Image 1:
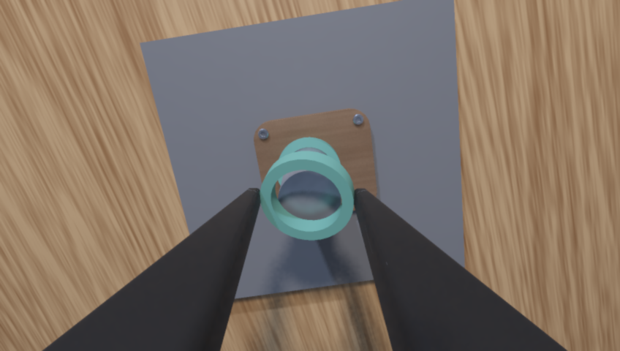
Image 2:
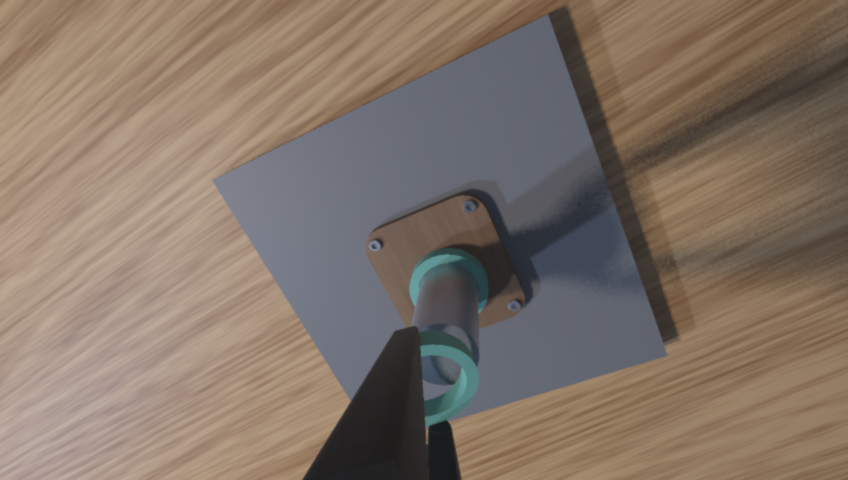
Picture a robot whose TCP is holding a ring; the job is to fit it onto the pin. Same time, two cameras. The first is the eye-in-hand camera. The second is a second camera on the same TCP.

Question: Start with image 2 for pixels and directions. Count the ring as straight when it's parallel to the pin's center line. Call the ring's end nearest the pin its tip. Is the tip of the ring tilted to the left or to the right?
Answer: The tip is tilted to the left.

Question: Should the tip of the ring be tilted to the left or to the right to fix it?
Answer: The tip should be tilted to the right.

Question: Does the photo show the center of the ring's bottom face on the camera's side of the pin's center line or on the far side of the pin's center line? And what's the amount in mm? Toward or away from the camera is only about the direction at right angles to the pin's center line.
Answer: Far side, 2 mm

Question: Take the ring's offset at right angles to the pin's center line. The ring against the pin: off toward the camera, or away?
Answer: away

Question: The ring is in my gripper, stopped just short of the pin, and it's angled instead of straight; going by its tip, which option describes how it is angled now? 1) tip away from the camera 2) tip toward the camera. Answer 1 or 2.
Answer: 2

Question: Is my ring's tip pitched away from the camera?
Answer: No.
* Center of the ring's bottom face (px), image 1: (308, 191)
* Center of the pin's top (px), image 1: (309, 201)
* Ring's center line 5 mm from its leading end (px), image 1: (306, 199)
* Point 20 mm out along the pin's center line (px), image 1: (309, 222)
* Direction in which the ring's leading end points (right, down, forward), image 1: [0.15, -0.47, 0.87]
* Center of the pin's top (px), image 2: (442, 355)
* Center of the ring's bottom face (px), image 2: (423, 371)
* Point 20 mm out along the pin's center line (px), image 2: (438, 398)
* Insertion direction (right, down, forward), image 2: [0.09, -0.38, 0.92]
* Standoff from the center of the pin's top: 6 mm
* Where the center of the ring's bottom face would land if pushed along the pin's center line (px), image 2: (425, 359)
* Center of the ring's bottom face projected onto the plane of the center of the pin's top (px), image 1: (308, 186)

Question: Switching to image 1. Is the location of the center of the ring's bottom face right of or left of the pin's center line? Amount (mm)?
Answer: 0 mm

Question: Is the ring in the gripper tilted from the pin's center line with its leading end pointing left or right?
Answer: Right

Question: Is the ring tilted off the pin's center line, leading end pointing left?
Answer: No

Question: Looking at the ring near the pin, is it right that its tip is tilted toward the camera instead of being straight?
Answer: Yes

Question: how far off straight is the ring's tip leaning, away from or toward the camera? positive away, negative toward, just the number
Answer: -13°
